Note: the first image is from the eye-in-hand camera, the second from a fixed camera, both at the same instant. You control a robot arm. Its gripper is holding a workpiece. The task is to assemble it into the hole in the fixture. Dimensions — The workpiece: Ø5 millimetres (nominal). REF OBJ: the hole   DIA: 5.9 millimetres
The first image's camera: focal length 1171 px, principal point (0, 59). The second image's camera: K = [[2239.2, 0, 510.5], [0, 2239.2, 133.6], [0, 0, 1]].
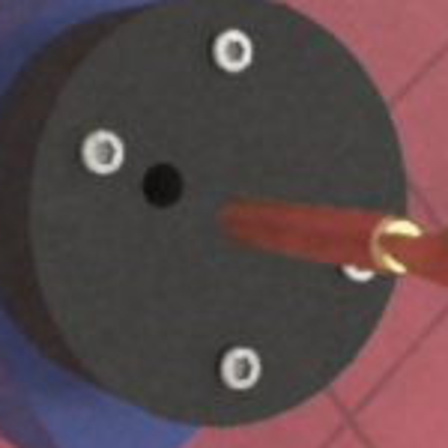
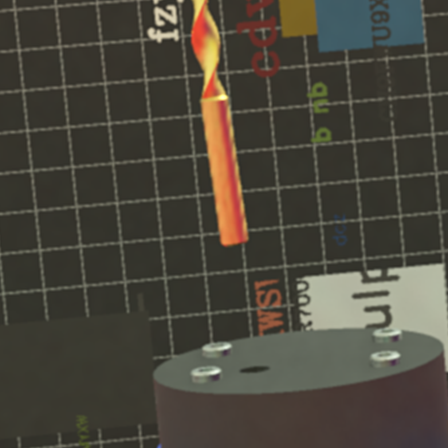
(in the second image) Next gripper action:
Swing the workpiece's tail end 3° to the right and 2° further from the camera, pivoting on its leading end. Move the workpiece 1.4 mm to the right and 4.7 mm further from the camera. Then push it straight in.
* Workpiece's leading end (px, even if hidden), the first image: (238, 219)
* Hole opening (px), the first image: (162, 185)
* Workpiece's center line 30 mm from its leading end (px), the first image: (419, 249)
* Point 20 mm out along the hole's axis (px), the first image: (249, 196)
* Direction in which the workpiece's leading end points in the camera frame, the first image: [-0.28, 0.05, 0.96]
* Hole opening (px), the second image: (254, 369)
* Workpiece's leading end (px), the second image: (235, 243)
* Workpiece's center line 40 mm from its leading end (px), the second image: (204, 29)
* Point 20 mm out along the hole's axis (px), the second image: (244, 264)
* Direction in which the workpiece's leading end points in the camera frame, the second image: [0.12, 0.98, 0.16]
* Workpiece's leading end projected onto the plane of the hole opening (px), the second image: (247, 375)
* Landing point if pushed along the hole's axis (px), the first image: (130, 202)

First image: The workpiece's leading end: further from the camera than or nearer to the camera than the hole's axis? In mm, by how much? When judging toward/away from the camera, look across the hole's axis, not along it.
Nearer, 4.1 mm

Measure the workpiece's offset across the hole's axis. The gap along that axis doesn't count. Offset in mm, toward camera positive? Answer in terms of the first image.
4.1 mm
